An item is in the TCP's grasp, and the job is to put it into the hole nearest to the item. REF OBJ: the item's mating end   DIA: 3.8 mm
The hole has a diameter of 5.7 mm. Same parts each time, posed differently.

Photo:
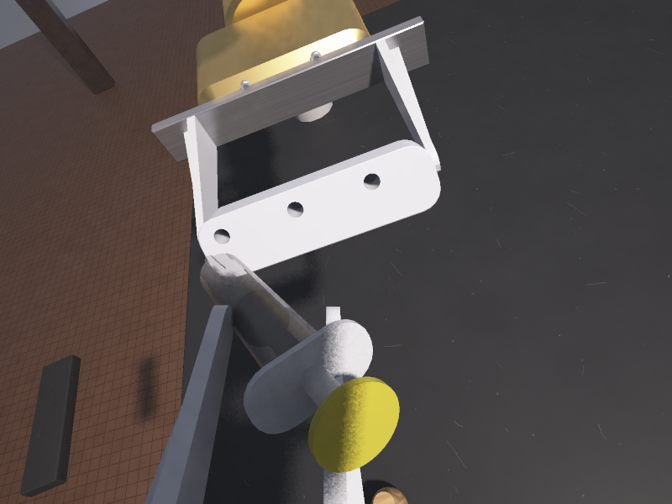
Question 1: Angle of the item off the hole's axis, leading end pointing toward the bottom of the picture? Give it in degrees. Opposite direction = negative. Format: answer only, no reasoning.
3
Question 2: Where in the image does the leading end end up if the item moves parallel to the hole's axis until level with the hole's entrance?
[222, 241]

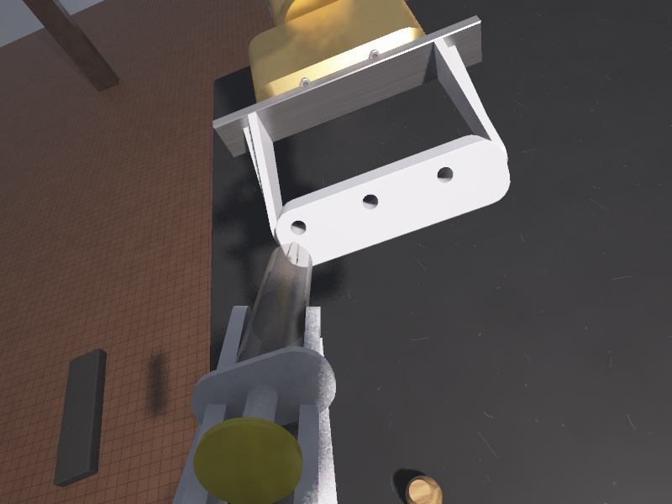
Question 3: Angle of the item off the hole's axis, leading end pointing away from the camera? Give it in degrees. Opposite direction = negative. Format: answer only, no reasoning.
0
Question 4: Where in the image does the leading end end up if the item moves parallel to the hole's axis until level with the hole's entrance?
[298, 227]

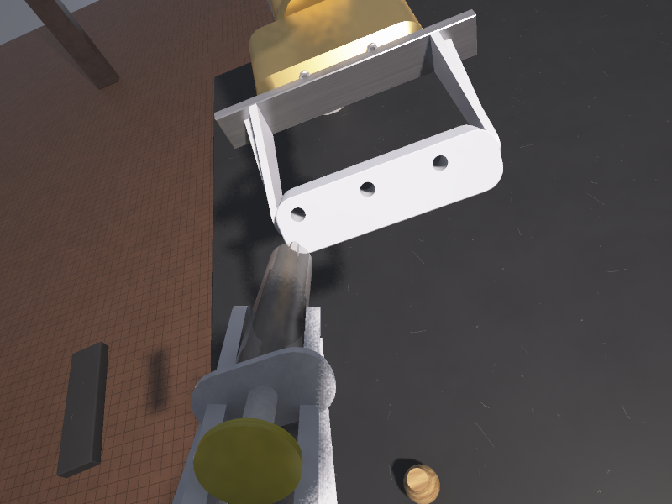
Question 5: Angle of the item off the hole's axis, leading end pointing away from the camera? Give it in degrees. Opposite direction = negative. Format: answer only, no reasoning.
0
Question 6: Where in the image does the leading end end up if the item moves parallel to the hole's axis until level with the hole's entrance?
[299, 221]

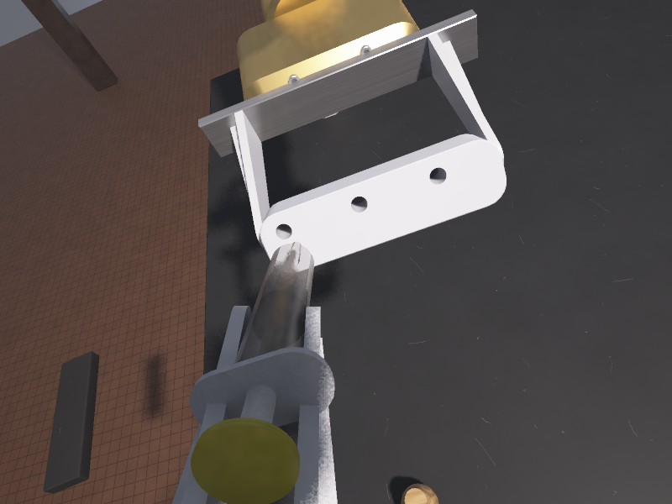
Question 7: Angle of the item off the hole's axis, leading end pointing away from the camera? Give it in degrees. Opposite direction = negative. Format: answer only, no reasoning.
0
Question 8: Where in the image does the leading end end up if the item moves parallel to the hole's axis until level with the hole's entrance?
[298, 234]

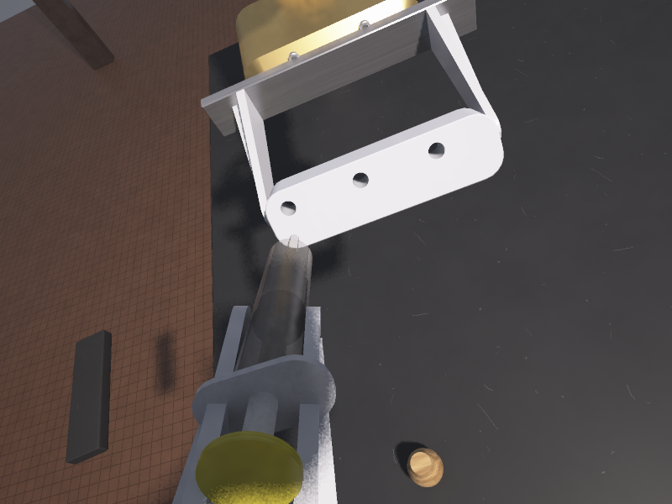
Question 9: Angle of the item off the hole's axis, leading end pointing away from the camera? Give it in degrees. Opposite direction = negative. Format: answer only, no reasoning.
0
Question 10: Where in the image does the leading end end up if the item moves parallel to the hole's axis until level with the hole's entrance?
[298, 218]

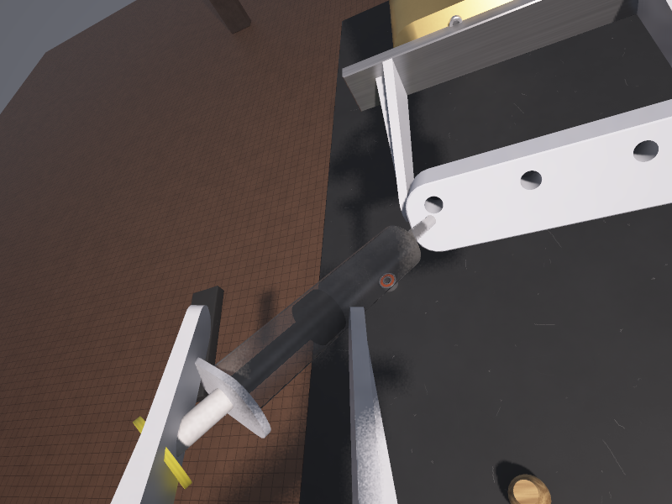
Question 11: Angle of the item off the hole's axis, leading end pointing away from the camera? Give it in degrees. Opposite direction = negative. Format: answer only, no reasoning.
-15
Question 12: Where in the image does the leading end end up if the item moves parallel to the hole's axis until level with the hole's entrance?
[433, 206]

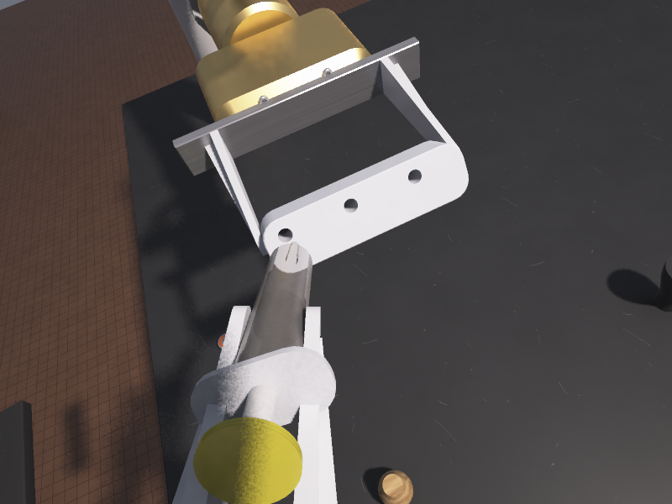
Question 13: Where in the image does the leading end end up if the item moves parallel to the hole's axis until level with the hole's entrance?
[285, 225]

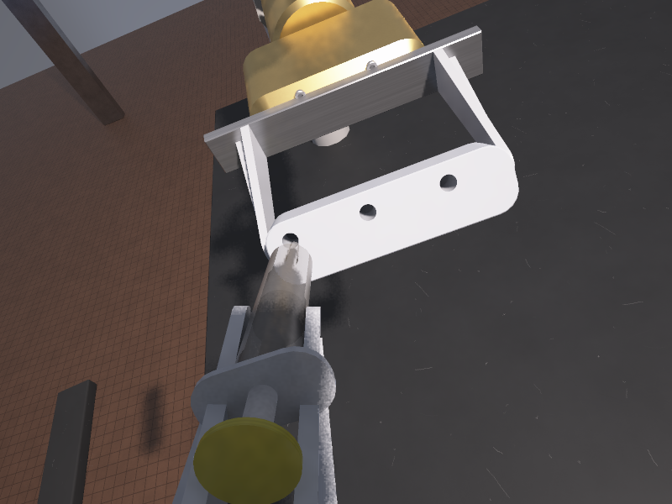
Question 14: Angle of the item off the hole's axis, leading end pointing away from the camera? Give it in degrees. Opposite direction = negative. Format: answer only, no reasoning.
-4
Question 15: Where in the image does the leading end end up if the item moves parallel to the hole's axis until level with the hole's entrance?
[295, 241]
